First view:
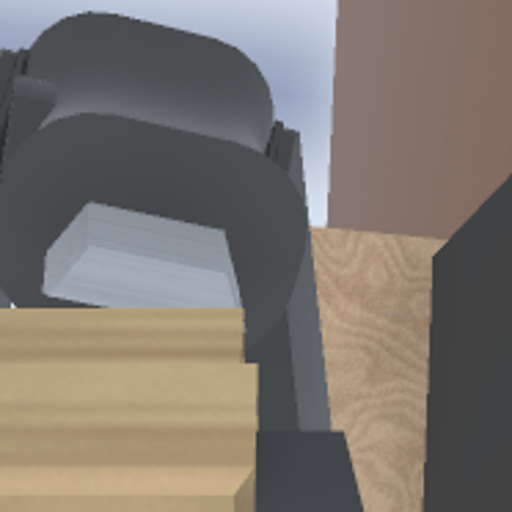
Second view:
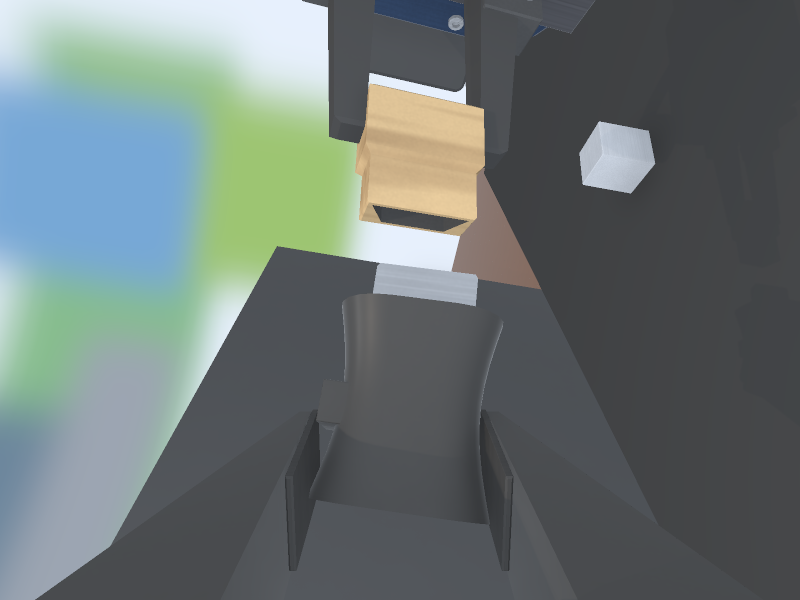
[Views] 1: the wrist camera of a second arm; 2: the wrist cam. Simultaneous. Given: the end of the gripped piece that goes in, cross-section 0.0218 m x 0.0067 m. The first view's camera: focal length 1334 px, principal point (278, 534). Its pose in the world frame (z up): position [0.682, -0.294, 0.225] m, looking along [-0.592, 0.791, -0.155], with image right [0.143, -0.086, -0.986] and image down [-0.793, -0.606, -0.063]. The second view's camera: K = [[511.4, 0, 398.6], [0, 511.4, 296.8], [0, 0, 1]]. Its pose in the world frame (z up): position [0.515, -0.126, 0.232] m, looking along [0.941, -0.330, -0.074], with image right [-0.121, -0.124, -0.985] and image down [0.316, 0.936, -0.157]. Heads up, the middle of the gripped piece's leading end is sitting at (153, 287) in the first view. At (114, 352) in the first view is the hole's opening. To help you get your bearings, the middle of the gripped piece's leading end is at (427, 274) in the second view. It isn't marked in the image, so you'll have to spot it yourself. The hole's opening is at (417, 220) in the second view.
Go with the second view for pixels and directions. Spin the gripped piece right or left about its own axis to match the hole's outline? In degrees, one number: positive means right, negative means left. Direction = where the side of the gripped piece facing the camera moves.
+15
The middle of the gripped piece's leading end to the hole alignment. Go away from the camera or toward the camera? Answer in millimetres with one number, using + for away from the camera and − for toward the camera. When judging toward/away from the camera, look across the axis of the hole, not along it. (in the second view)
-1.4
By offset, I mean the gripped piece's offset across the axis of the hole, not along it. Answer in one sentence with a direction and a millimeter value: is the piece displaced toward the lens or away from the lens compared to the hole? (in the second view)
It is displaced 1.4 mm away from the lens.
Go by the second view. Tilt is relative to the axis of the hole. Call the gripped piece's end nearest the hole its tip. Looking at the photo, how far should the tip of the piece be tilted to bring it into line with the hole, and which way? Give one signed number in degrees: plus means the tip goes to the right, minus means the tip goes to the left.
-5°
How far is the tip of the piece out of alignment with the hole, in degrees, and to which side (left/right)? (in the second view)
5 degrees, right
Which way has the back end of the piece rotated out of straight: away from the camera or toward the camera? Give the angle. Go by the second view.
Toward the camera, 2°
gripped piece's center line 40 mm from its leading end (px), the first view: (145, 149)
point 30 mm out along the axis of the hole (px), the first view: (140, 223)
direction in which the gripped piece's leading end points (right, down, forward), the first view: [0.10, 0.59, -0.80]
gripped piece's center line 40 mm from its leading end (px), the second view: (403, 462)
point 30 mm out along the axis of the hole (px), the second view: (413, 349)
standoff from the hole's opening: 12.6 mm
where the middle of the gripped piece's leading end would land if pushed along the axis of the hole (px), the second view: (428, 223)
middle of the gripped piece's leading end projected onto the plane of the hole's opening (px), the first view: (143, 347)
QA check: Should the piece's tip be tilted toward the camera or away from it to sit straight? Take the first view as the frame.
The tip should be tilted 2° away from the camera.
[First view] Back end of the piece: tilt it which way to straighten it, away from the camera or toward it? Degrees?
Toward the camera, 2°
